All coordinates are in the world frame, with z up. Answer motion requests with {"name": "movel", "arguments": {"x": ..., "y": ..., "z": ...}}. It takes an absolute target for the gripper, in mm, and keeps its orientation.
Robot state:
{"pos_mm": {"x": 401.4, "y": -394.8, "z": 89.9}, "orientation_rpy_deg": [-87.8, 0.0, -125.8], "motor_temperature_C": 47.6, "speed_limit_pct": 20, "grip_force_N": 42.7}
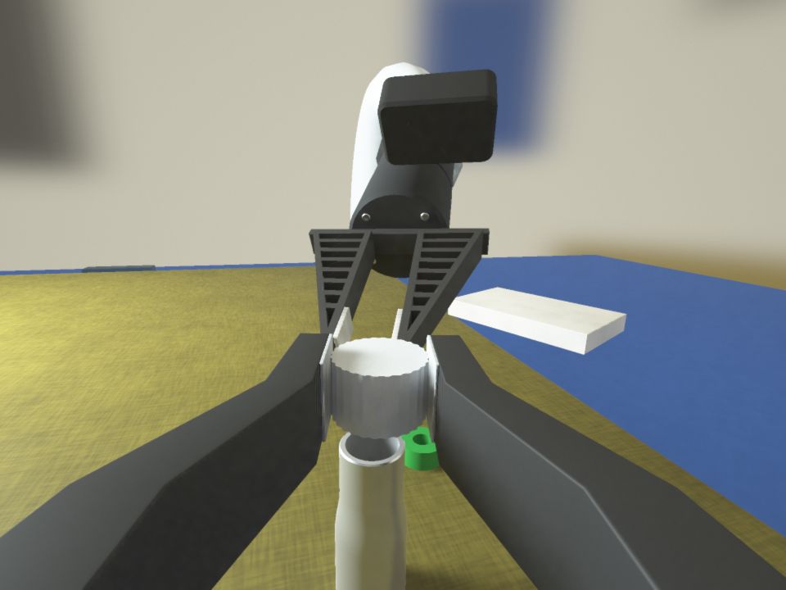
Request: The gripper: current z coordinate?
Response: 89.9

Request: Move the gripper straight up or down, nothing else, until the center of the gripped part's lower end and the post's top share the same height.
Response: {"name": "movel", "arguments": {"x": 401.4, "y": -394.8, "z": 71.5}}

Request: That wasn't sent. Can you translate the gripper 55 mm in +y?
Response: {"name": "movel", "arguments": {"x": 401.4, "y": -339.8, "z": 89.9}}

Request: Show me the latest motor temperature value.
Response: 47.6 C
